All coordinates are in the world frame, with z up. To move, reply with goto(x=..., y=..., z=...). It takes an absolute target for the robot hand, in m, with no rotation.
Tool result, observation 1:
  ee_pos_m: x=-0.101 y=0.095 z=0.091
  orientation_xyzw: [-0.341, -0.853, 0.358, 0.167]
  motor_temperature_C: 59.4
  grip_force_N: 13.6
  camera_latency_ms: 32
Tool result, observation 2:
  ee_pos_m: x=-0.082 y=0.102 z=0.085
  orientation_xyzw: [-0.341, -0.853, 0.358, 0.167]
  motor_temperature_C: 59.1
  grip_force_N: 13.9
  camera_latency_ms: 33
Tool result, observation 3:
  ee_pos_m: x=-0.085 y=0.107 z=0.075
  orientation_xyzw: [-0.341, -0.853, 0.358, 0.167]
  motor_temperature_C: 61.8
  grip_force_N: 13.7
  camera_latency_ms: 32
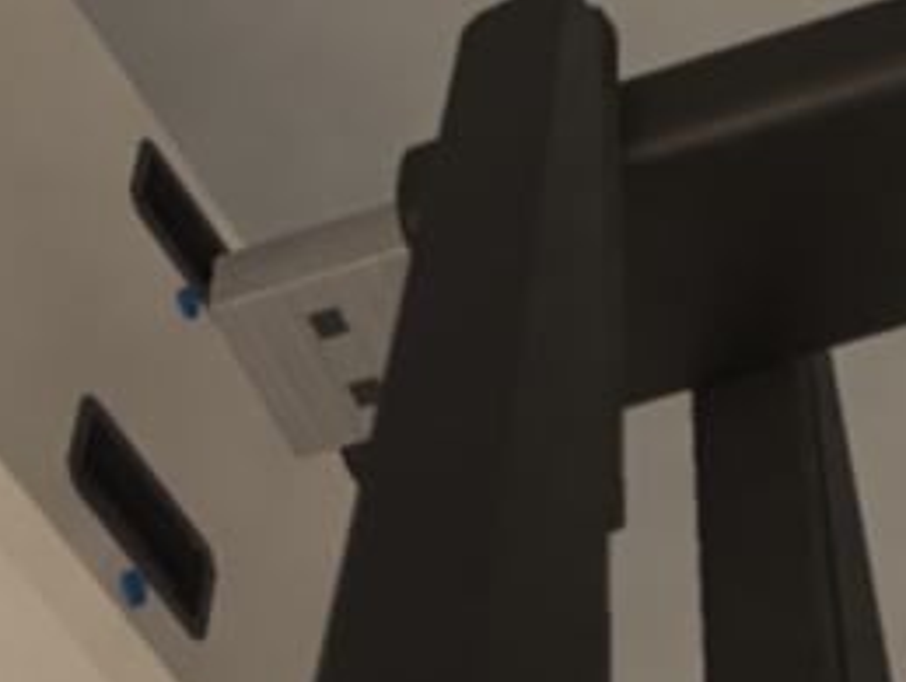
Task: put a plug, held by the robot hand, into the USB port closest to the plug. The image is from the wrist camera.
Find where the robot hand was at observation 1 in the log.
x=-0.101 y=0.095 z=0.091
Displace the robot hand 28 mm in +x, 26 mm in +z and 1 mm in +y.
goto(x=-0.057, y=0.108, z=0.101)
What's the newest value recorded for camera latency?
32 ms
